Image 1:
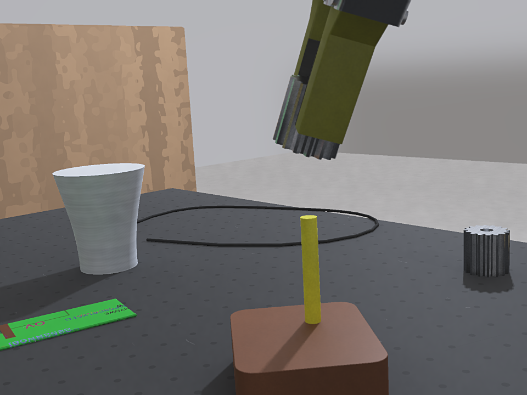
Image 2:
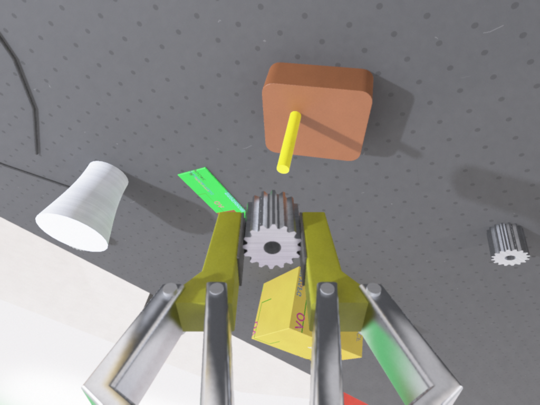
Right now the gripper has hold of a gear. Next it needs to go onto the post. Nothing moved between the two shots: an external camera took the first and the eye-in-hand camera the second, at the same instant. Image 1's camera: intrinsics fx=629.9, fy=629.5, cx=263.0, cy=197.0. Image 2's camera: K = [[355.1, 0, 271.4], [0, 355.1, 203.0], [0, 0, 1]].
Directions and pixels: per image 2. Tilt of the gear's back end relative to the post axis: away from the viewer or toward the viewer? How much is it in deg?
Toward, 19°
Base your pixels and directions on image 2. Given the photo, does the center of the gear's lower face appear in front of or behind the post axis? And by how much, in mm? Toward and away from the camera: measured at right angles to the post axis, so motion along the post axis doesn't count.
Behind, 0.3 mm
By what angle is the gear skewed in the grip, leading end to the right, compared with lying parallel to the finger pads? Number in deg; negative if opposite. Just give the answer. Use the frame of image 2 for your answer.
0
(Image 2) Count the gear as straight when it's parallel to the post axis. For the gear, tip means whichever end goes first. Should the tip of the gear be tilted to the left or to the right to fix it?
The tip should be tilted to the right.
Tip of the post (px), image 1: (308, 216)
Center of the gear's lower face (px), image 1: (304, 147)
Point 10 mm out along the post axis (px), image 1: (307, 191)
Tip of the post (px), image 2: (282, 169)
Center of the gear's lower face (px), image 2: (272, 211)
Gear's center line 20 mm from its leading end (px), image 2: (272, 241)
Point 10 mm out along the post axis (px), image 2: (279, 184)
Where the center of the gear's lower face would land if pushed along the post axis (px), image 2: (282, 169)
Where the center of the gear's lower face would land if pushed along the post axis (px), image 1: (307, 216)
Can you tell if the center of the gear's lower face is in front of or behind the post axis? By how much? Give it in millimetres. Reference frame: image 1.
Behind, 0.3 mm
